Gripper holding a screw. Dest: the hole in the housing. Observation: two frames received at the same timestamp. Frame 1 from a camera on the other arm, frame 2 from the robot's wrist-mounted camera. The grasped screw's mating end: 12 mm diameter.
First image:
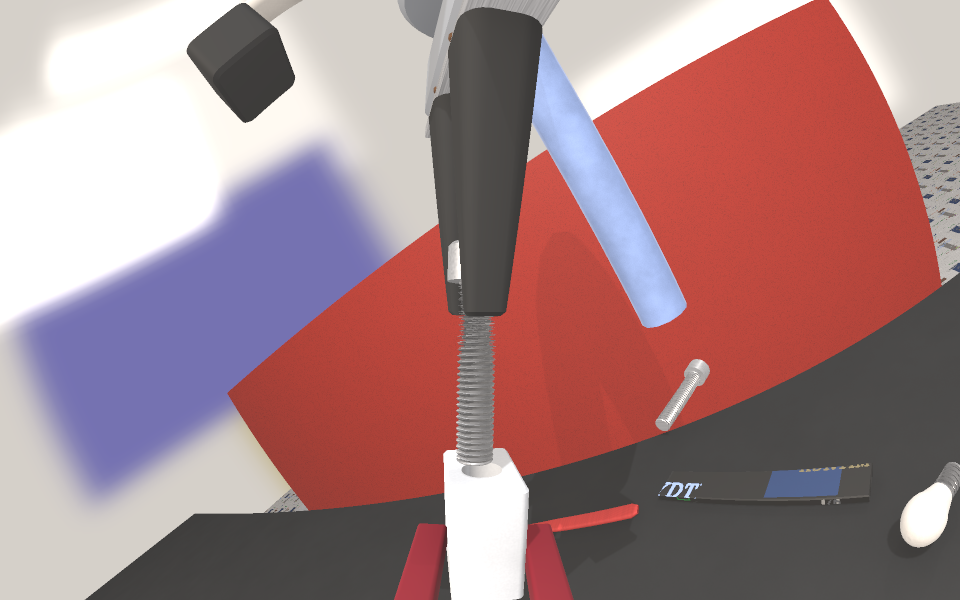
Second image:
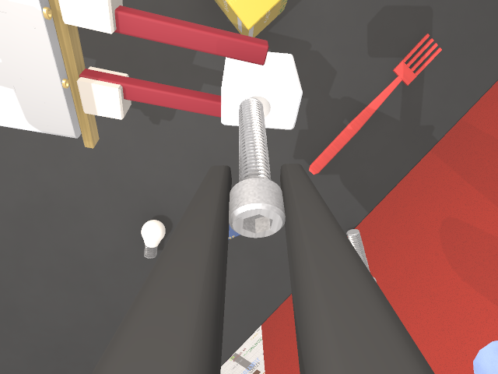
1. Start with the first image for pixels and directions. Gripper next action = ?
Shift the screw 2.3 mm right and 3.7 mm to the far side. Then push it straight in.
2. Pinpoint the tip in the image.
(474, 460)
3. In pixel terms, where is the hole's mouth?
(481, 469)
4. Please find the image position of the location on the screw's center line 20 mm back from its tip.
(475, 399)
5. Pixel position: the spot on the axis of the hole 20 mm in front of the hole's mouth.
(481, 412)
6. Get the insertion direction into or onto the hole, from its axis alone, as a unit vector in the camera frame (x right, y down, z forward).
[0.00, 1.00, -0.03]
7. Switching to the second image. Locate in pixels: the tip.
(251, 108)
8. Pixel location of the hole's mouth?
(257, 108)
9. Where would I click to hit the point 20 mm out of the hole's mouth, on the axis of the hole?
(258, 131)
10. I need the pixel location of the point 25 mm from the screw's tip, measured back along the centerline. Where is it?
(252, 140)
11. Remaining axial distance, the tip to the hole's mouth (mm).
5.0 mm
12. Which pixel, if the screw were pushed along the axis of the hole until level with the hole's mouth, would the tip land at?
(251, 102)
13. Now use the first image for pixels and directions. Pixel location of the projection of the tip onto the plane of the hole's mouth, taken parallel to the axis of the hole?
(474, 474)
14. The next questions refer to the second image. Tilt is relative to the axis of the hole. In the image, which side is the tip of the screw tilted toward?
Left
